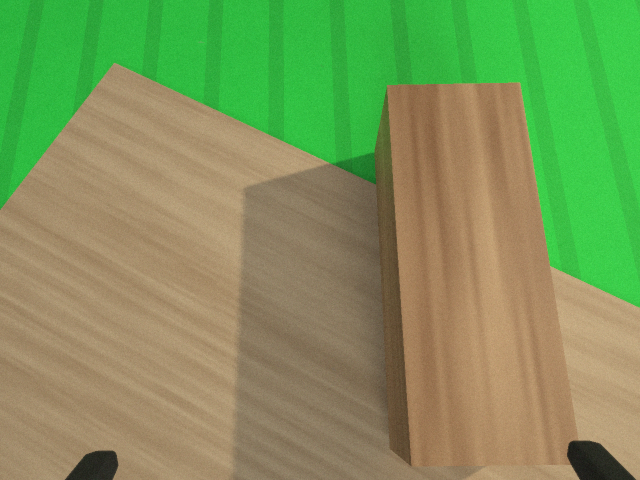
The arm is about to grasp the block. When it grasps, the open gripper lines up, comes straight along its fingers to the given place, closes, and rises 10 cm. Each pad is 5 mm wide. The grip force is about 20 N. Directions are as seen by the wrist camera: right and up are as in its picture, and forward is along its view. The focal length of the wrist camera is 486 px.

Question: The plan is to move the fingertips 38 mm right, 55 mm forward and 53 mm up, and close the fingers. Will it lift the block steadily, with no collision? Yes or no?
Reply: Yes

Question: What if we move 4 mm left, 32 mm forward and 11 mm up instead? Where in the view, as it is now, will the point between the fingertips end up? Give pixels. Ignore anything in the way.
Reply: [322, 358]
